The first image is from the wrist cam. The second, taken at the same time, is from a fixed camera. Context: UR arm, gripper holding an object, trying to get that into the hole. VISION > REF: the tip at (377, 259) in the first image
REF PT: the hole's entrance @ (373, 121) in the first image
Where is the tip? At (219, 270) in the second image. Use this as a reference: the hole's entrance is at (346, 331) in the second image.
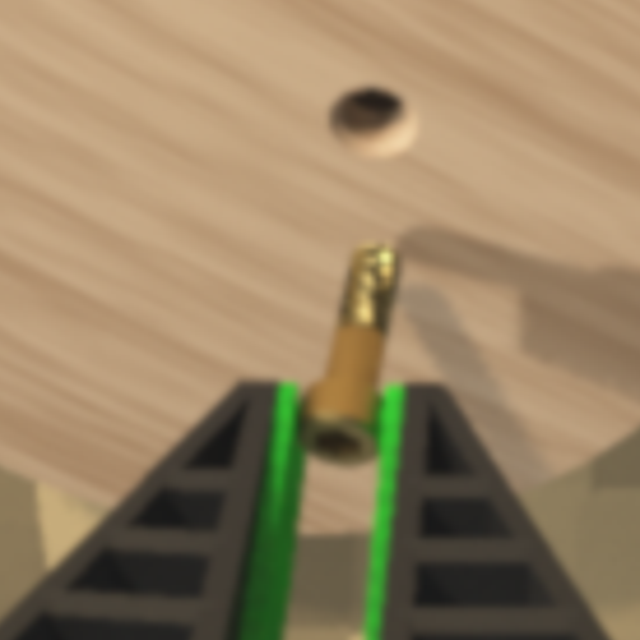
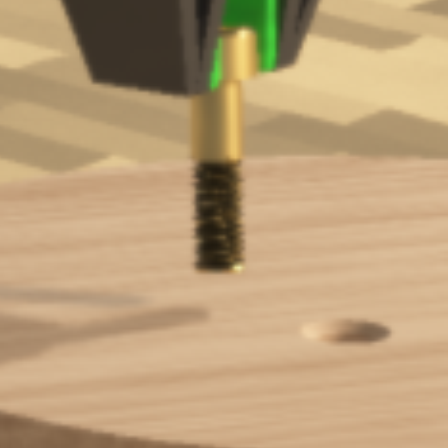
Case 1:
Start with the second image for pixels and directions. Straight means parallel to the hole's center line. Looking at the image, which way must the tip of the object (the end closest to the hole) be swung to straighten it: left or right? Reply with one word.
left
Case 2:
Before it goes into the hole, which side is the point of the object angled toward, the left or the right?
It's angled toward the right.
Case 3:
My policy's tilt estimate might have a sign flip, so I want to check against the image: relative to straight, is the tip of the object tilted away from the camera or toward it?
The tip is tilted toward the camera.
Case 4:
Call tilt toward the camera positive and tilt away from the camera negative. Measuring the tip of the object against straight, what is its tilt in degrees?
+8°
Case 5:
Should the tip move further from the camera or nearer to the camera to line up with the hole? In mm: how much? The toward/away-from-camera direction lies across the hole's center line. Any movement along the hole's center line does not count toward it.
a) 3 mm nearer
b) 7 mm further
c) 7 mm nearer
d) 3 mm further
c
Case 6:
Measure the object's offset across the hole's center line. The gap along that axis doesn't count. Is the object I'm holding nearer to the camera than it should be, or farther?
It's farther than it should be.
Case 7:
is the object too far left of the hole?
yes
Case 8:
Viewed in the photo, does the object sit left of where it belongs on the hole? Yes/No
Yes
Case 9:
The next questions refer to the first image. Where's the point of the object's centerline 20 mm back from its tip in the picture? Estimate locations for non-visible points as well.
(342, 425)
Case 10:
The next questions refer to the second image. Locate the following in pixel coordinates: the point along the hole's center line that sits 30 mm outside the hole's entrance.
(357, 2)
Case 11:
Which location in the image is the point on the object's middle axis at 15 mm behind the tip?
(215, 107)
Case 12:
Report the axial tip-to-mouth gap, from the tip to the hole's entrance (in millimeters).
3 mm
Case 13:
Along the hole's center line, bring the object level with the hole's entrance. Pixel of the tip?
(218, 307)
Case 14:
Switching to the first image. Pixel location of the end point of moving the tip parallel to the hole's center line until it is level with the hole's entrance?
(379, 236)
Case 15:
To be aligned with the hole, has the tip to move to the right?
No
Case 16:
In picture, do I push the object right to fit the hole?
No
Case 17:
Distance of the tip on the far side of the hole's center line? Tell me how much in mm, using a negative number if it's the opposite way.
14
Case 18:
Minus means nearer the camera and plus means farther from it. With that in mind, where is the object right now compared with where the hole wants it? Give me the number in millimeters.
+14 mm
